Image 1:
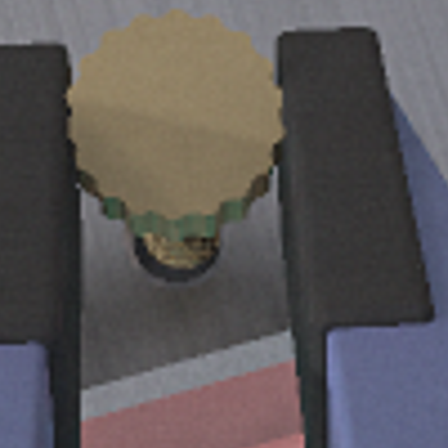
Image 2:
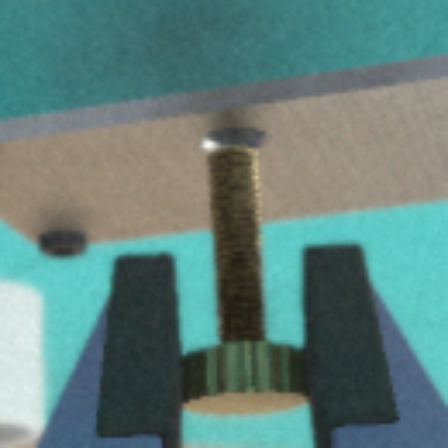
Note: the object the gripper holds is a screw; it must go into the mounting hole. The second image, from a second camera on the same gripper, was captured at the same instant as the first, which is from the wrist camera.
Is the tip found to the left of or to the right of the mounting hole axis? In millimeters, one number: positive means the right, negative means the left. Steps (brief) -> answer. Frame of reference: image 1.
Tip at x=182, y=231, mounting hole at x=176, y=236
Gap along the axis ≈ 1.4 mm
Pushed straight in, it lands at x=182, y=236
Its miss has a component of 5.9 px to the right
Scale that way ≈ 15.67 px/mm
Offset = 5.9 / 15.67 = 0.4 mm
Final answer: 0.4
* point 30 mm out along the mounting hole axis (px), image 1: x=168, y=91
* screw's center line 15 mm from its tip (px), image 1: x=178, y=163
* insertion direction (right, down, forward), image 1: [0.04, 0.29, 0.96]
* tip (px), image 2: x=232, y=153
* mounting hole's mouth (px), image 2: x=235, y=139
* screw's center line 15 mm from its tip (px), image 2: x=240, y=304
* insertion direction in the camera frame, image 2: [-0.04, -0.97, 0.25]
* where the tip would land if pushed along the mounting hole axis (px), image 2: x=231, y=139
